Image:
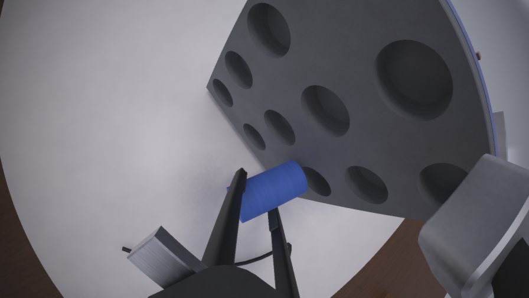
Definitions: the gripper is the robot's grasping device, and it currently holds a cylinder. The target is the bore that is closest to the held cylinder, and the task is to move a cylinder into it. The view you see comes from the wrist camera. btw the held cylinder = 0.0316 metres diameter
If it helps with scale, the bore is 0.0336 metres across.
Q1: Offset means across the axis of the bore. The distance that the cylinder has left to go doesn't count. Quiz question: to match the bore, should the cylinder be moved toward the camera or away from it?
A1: Toward it

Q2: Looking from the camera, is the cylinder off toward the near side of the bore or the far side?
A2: Far side

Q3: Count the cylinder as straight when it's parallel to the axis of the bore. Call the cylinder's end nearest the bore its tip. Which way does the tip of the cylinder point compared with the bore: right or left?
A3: Right

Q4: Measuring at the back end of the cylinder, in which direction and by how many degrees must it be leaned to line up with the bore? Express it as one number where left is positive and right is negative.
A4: -17°

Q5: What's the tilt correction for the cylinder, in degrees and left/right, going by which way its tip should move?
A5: 17° left

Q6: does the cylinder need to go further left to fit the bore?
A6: no

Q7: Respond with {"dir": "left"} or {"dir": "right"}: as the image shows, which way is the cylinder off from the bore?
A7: {"dir": "left"}

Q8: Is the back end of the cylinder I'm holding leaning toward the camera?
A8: Yes.
